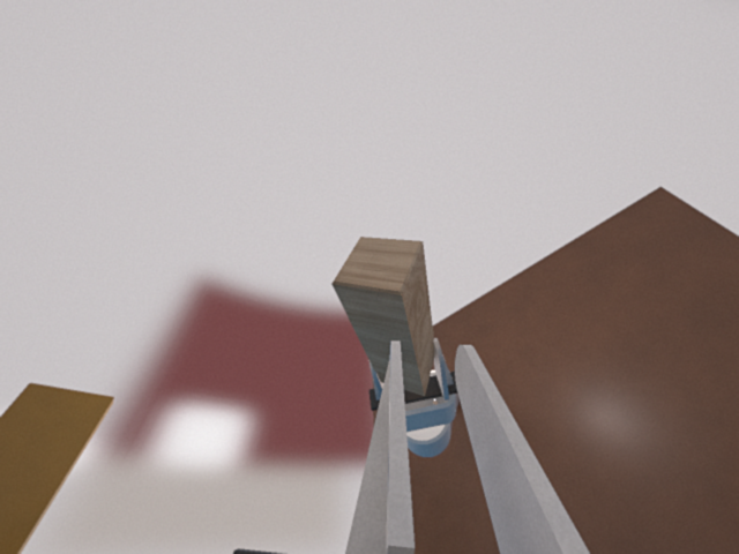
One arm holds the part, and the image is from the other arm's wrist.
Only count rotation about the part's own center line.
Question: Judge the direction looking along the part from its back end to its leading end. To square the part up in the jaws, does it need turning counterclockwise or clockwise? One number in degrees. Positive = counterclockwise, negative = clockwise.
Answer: -29
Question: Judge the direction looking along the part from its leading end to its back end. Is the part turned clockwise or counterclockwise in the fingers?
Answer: Clockwise
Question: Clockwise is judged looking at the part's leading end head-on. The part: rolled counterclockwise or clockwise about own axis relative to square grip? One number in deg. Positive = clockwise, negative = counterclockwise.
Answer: 29
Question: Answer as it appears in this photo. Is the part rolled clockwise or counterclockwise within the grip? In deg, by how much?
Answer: Clockwise, 29°
